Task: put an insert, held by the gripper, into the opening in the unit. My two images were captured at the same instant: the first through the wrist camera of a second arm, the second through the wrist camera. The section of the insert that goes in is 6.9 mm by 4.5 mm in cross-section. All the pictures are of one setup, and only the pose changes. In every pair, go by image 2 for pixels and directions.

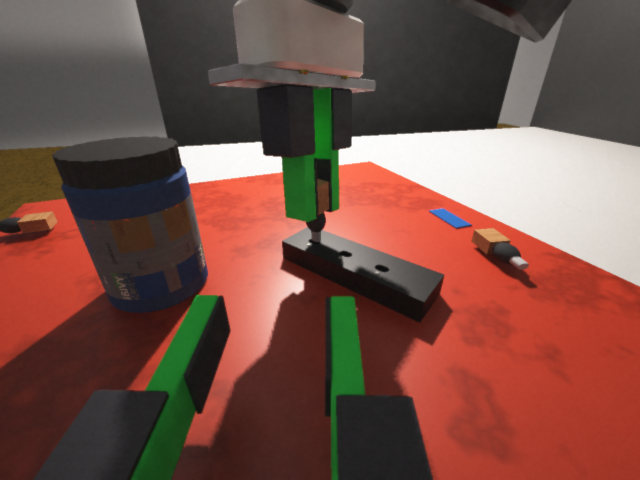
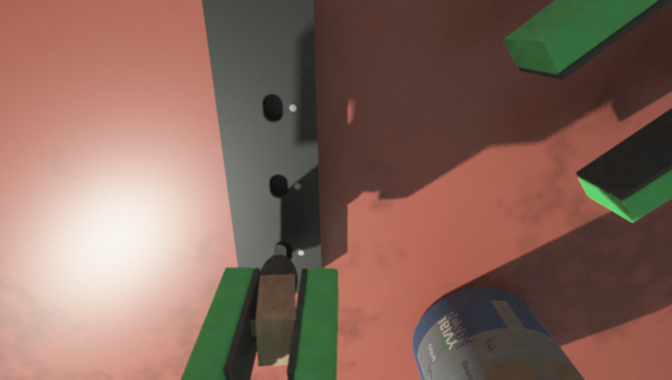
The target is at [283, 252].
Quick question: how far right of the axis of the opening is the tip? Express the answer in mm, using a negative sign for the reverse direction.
-1.5
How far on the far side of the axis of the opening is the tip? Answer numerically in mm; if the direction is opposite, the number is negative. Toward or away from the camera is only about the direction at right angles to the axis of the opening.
-0.3
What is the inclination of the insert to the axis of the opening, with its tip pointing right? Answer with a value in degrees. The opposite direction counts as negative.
-3
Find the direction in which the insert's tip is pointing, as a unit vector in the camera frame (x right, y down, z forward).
[-0.12, -0.40, 0.91]

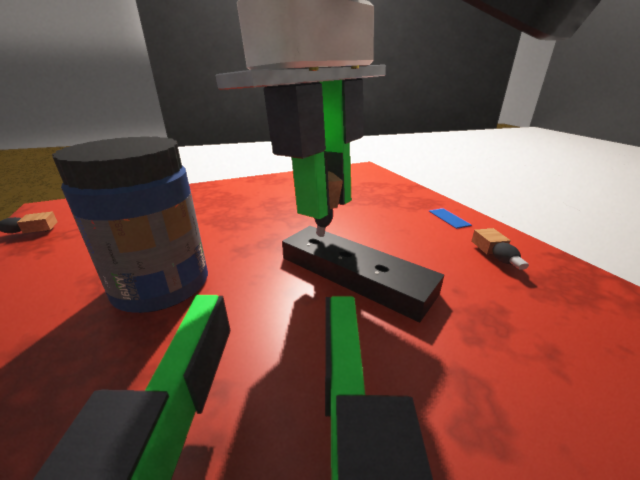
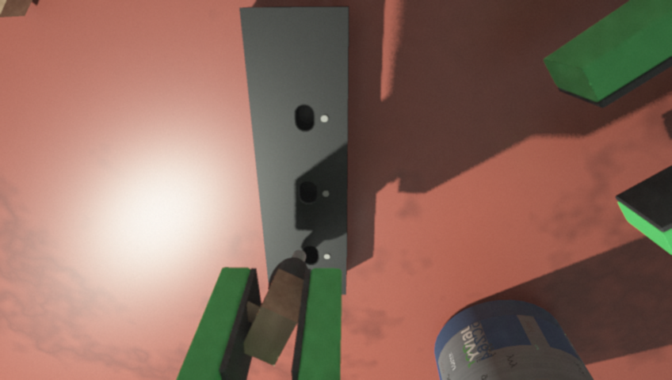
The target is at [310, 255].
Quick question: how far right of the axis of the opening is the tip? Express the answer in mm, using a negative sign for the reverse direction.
-4.0
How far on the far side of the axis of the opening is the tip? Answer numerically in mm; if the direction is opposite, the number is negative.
-1.2
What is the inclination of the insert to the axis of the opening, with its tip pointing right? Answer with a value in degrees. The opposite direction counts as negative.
4
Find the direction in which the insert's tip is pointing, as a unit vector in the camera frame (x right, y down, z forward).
[0.09, -0.31, 0.95]

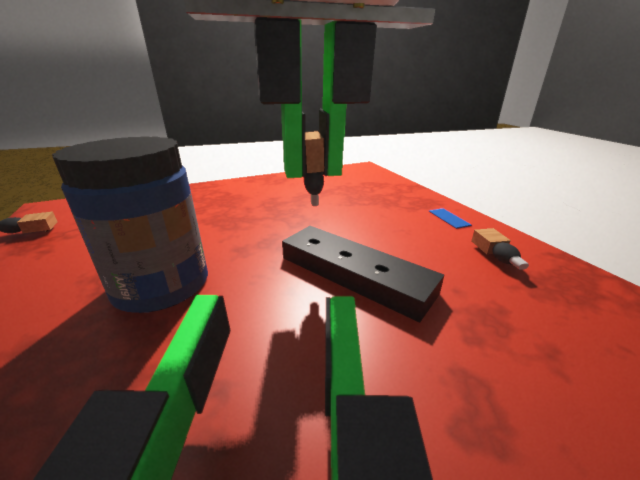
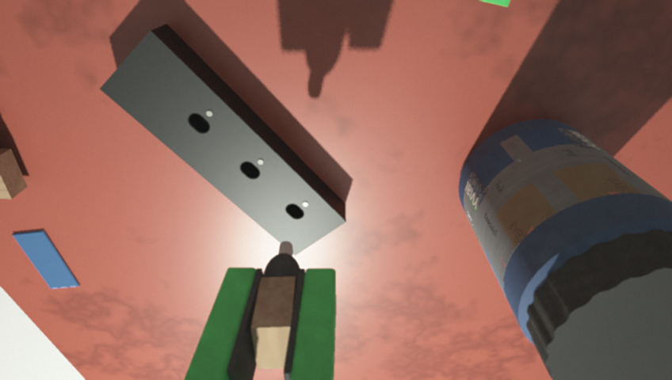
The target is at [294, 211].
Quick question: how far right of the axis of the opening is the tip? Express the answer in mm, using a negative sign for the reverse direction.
-0.7
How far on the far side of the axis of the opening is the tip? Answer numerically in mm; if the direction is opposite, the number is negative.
-4.3
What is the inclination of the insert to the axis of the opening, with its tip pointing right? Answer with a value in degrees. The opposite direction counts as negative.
-2
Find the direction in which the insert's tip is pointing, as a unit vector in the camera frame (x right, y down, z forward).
[-0.04, -0.48, 0.88]

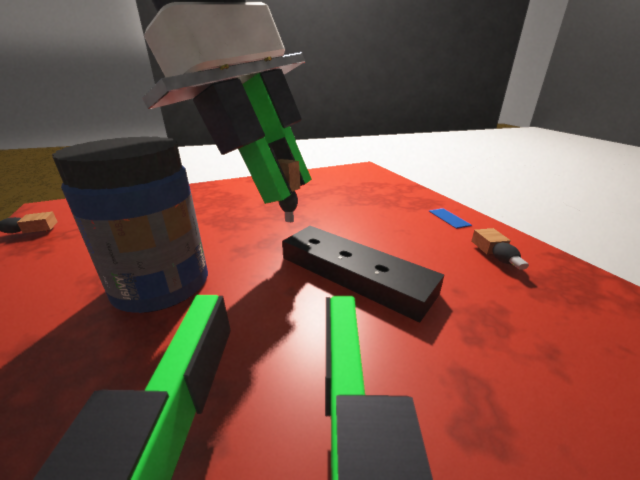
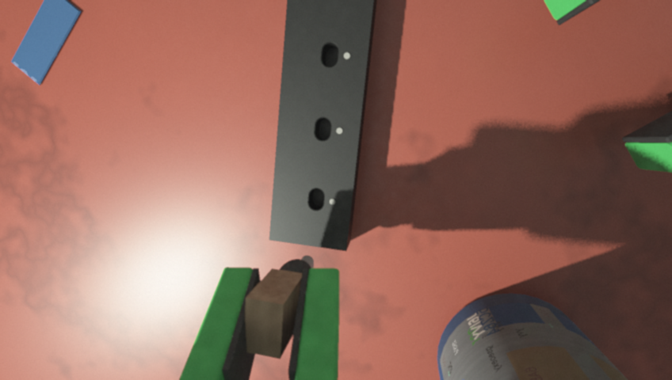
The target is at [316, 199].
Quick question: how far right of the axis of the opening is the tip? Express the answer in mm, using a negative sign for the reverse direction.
-1.5
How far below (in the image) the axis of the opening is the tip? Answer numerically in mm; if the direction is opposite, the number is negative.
21.1
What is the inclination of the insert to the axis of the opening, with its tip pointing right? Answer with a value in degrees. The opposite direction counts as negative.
3
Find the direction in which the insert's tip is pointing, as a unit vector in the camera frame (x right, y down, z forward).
[0.20, -0.20, 0.96]
